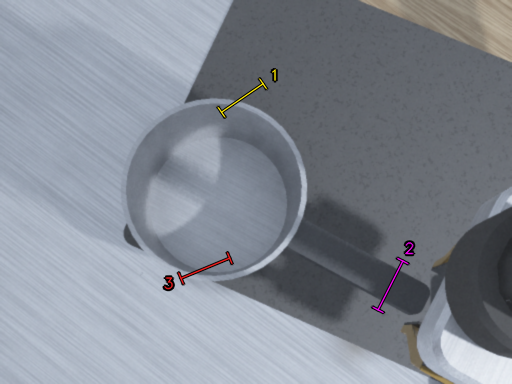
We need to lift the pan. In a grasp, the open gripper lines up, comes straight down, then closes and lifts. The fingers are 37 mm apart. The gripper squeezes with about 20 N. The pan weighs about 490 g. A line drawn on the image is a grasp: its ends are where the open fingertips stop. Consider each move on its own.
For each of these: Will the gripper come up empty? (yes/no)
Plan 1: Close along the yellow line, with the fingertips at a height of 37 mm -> yes
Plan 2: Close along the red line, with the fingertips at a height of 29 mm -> yes
